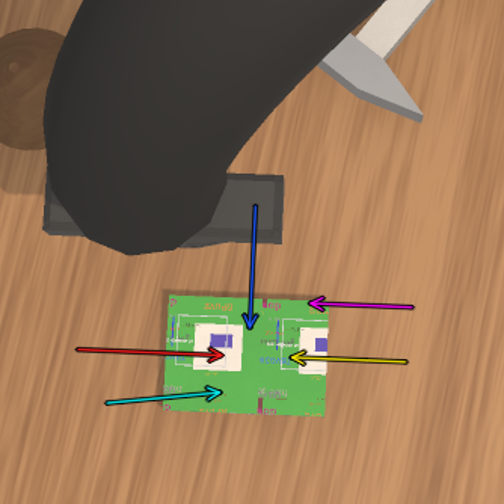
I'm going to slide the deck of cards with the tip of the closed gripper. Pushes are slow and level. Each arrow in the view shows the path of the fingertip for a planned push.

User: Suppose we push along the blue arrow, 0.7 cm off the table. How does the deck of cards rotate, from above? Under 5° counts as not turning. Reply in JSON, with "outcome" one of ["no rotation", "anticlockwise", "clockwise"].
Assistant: {"outcome": "no rotation"}
